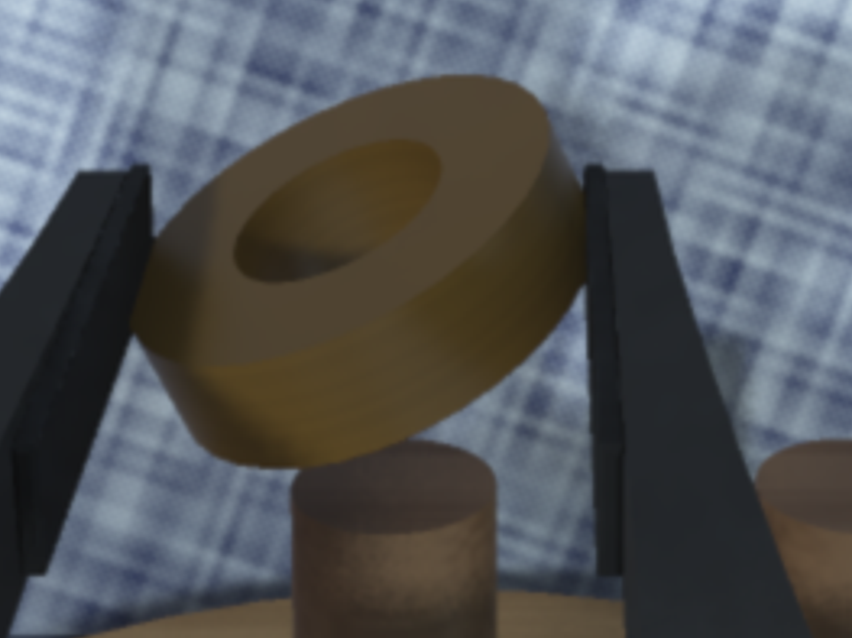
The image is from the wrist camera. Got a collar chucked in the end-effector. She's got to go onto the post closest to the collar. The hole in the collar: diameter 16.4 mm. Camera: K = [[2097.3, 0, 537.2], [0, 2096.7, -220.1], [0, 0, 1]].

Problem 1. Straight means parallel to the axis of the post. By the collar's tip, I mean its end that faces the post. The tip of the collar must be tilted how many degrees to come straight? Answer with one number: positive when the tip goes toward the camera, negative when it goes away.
+11°
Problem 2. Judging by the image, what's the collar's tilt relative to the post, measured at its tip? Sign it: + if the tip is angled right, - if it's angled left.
23°
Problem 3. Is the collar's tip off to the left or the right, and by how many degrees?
The right, 23°
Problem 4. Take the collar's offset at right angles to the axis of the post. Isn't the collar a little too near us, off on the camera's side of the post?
Yes
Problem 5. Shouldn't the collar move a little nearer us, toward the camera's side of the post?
No
